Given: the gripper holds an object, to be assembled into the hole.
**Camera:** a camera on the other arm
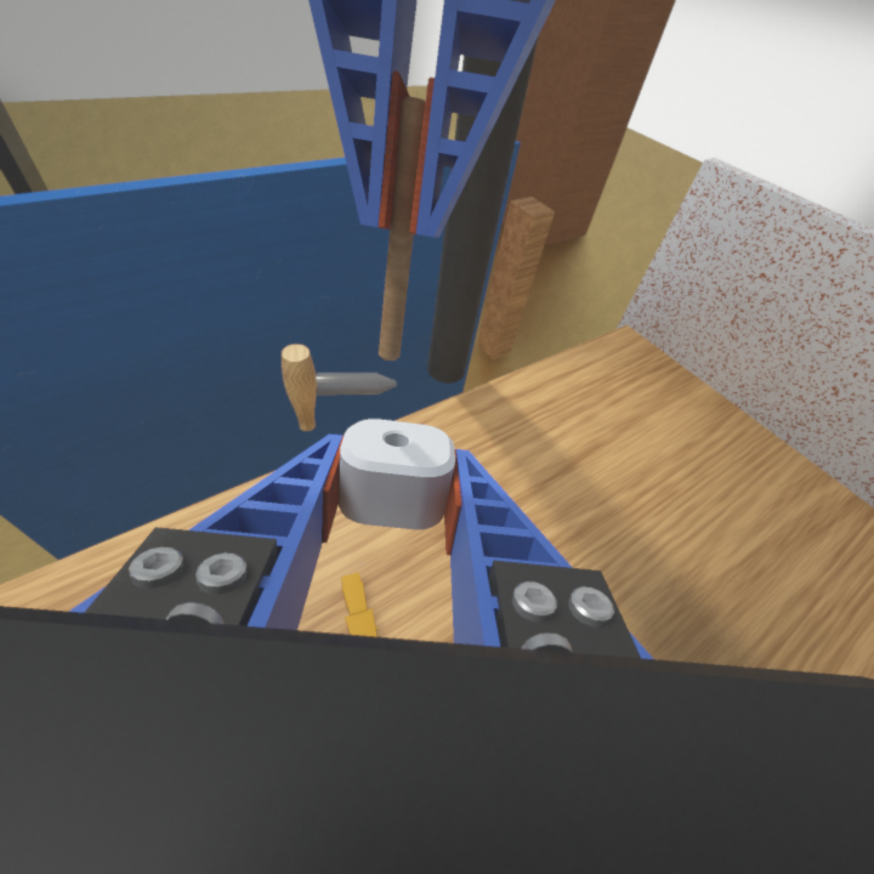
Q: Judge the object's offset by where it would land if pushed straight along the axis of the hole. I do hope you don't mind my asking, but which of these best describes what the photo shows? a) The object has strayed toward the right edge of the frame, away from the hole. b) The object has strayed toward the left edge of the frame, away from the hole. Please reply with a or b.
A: b
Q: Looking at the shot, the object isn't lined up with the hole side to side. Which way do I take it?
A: Right
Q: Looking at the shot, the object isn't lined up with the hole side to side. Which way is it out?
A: Left
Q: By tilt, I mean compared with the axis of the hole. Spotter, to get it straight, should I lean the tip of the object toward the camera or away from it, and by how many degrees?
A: Away from the camera, 3°
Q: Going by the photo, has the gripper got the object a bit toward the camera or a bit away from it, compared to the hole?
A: A bit away from the camera, 7.5 mm.
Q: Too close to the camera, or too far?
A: Too far.
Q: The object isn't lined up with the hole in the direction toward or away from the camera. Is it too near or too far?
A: Too far
